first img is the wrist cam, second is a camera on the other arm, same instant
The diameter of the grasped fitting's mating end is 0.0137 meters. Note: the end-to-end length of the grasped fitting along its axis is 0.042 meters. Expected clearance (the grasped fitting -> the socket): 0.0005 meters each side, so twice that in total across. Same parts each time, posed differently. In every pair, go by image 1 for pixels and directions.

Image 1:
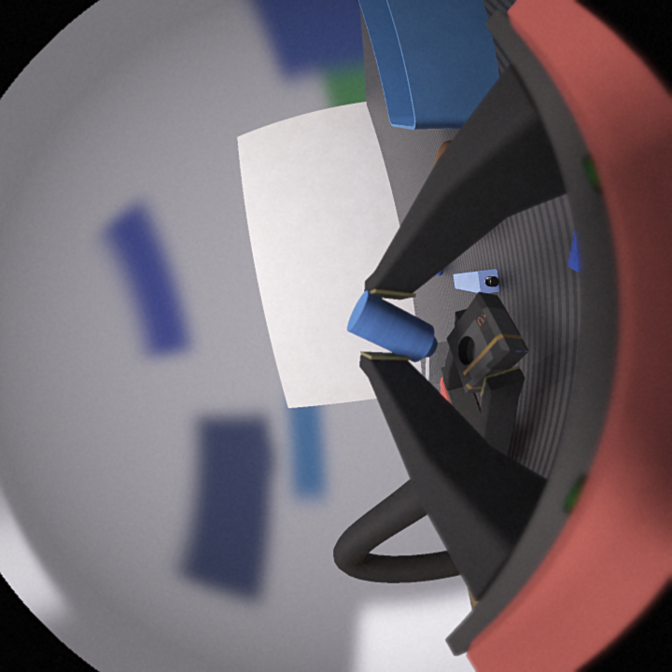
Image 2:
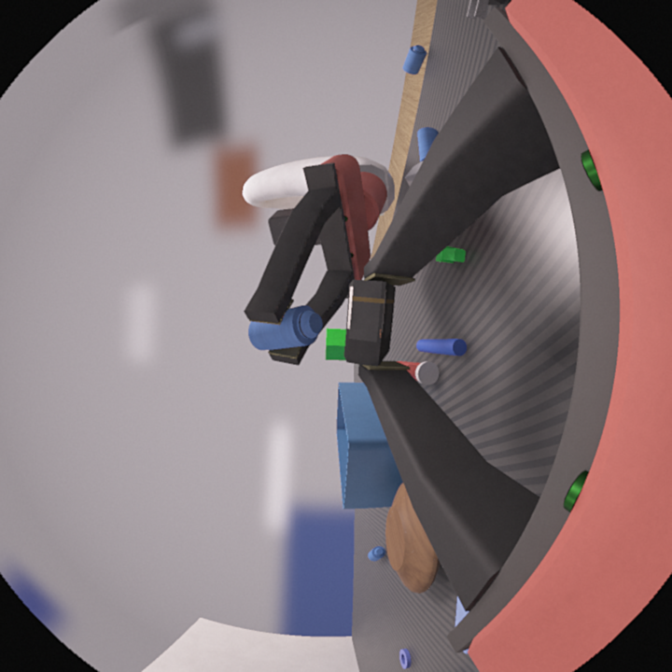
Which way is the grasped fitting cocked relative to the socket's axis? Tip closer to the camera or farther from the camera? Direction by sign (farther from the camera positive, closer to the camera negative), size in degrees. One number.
2.1

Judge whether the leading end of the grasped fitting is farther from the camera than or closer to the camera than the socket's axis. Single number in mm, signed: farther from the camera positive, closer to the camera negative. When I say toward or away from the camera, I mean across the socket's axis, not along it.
7

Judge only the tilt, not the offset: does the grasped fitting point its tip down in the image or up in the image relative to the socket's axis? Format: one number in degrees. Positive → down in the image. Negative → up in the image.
20.8

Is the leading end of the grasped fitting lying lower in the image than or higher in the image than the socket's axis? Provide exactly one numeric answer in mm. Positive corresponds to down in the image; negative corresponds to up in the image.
-1

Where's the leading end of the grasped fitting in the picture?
[431, 348]

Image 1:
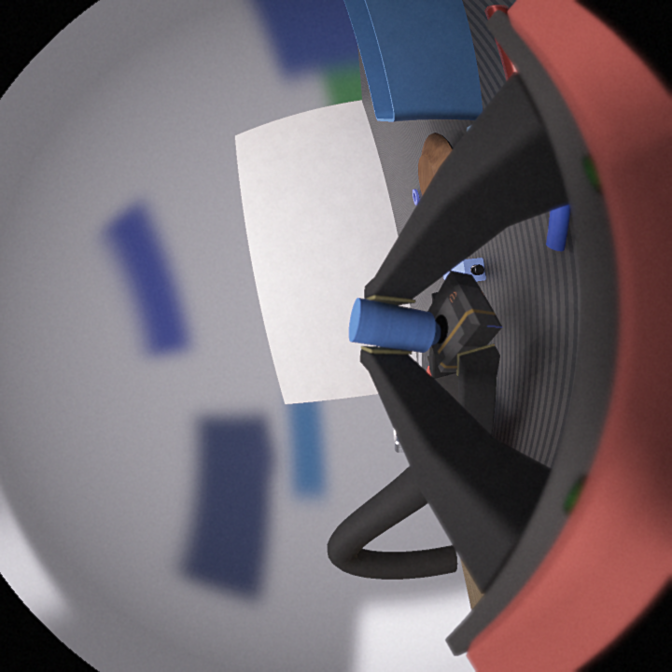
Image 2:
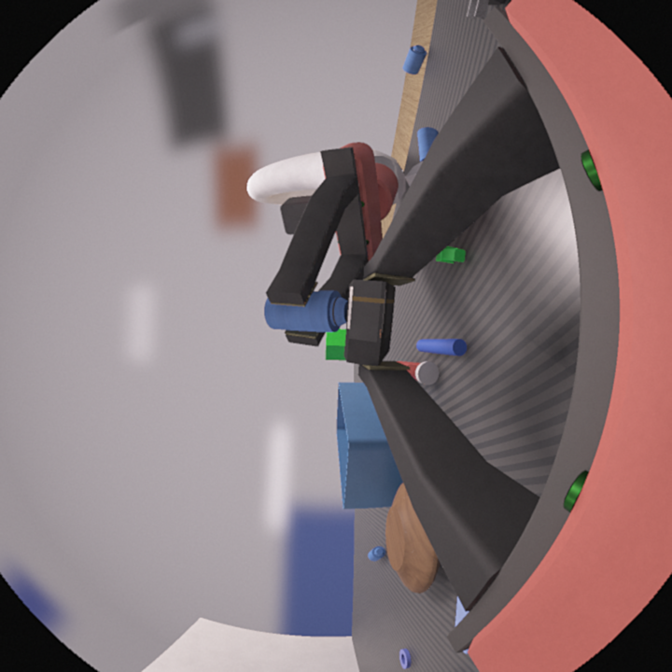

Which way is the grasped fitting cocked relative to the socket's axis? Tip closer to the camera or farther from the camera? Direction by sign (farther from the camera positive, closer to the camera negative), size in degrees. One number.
-0.4

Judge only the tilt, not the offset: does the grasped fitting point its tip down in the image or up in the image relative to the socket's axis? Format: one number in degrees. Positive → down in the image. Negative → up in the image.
5.5

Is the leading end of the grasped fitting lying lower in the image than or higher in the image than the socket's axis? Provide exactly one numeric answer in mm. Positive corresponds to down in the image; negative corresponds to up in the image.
3

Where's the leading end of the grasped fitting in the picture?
[435, 334]

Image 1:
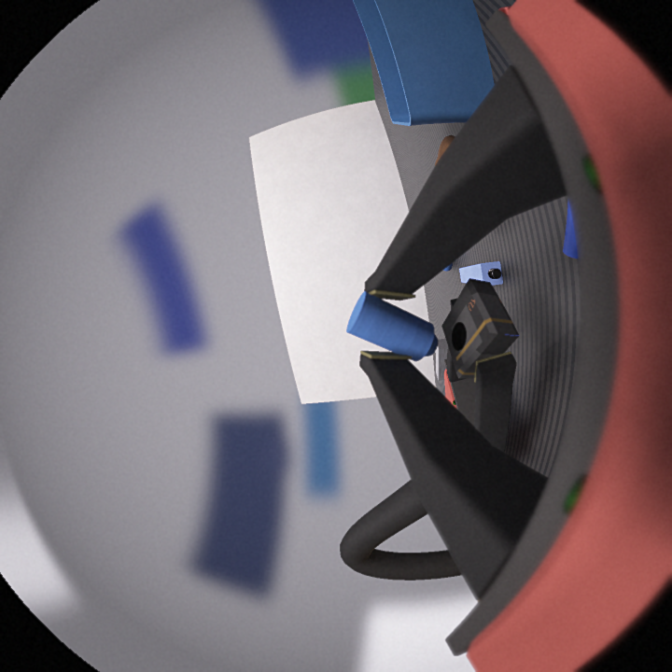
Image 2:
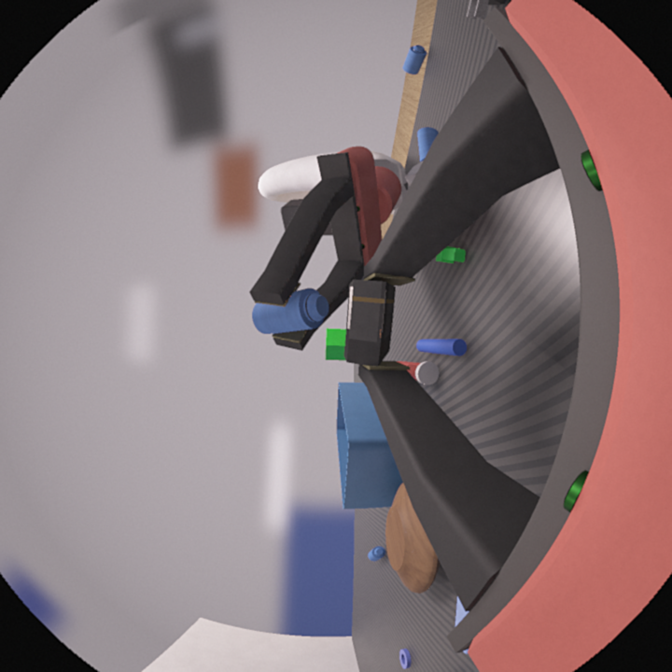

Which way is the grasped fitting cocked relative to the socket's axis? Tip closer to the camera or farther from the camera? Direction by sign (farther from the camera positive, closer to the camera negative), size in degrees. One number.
2.6

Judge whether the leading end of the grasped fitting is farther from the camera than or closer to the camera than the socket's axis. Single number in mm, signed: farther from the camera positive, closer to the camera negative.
1

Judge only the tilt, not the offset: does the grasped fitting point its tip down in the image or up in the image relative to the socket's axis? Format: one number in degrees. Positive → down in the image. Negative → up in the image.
19.0

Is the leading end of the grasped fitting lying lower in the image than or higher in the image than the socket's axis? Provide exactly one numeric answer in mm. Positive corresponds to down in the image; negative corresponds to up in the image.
6

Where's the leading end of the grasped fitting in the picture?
[432, 346]

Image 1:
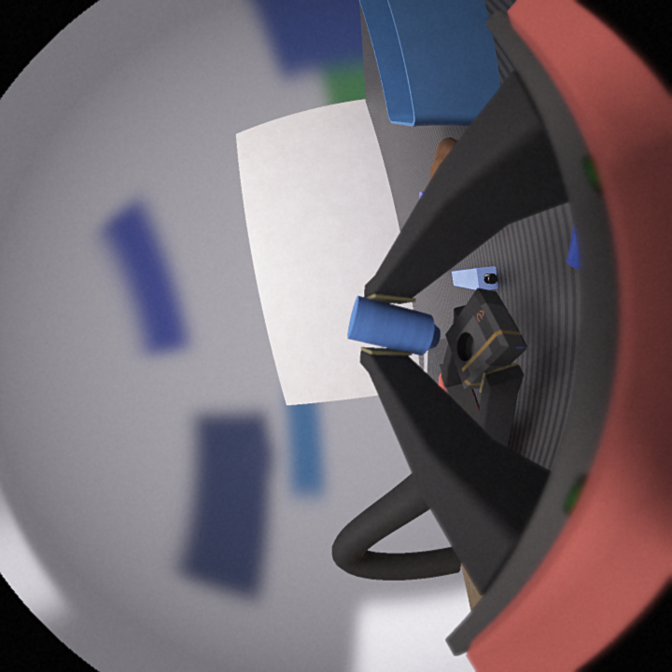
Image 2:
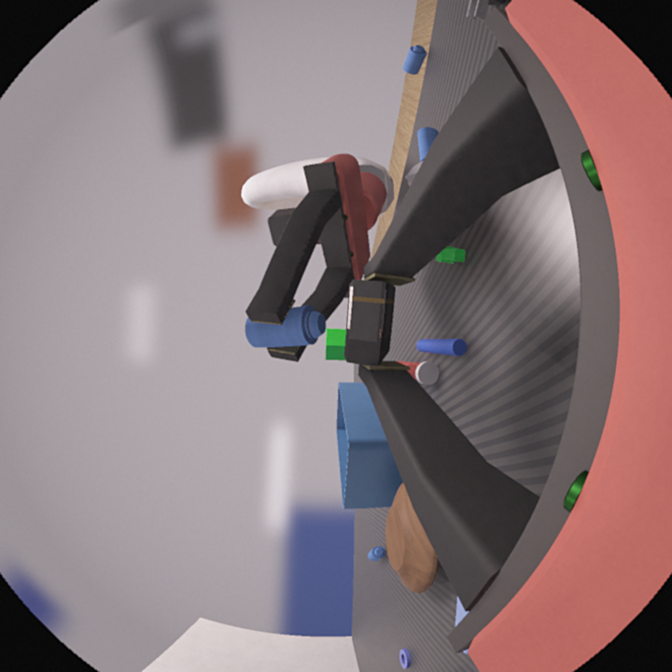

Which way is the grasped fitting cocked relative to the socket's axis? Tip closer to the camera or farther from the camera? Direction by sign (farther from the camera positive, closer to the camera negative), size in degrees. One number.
-5.7

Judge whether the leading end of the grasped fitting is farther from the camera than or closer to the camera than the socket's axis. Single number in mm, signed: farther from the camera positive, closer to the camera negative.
4

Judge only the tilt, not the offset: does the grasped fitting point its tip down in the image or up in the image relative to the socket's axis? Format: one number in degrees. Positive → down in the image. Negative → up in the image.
9.6

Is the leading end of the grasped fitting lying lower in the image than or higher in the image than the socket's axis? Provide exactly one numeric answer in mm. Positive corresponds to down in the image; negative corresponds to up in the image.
-4

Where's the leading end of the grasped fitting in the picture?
[435, 337]
